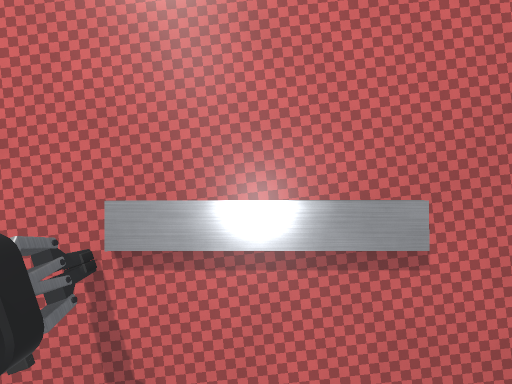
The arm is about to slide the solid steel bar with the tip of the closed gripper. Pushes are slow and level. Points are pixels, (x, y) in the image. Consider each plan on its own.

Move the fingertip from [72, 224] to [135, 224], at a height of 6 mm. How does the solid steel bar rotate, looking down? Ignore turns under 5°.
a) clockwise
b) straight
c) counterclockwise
b

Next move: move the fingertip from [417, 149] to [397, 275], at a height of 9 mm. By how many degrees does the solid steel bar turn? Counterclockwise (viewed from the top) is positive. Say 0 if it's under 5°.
-24

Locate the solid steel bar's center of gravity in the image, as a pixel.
[266, 224]

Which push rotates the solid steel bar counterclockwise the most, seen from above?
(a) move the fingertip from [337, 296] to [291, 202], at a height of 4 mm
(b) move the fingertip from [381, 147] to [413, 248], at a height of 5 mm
(a)

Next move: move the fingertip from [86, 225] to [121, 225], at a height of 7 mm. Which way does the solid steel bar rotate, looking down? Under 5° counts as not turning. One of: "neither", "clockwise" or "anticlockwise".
neither

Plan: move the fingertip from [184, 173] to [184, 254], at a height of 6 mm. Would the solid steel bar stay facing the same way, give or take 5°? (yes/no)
no

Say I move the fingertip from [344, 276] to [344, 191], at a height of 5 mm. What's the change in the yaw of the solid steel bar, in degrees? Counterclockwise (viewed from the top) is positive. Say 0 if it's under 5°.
22

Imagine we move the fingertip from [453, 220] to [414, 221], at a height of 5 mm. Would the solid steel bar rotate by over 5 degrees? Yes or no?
No

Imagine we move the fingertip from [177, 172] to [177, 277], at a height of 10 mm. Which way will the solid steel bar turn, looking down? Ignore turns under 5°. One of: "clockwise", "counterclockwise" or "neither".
counterclockwise

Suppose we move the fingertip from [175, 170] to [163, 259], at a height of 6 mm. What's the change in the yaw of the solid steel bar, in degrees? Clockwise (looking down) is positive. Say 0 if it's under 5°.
-22

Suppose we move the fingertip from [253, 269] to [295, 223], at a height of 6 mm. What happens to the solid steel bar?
It slides, and turns counterclockwise by about 10° (seen from above).
